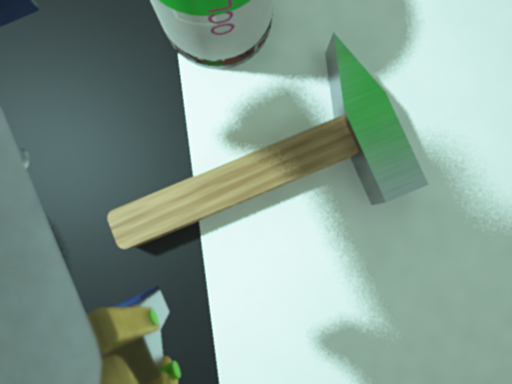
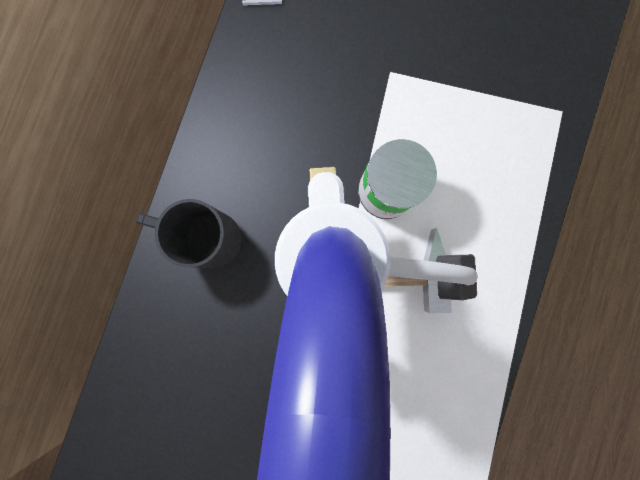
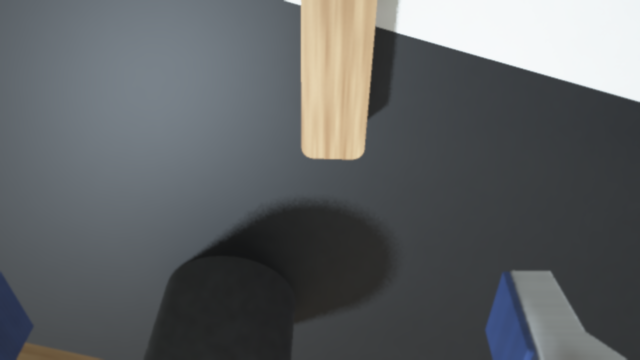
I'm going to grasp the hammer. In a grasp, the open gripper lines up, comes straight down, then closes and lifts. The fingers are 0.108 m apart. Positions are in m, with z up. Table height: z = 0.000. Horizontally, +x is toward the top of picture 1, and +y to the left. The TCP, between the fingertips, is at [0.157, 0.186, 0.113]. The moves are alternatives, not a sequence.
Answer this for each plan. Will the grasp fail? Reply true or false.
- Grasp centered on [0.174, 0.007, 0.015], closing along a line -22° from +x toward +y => true
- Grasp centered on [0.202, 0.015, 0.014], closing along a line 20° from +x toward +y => true
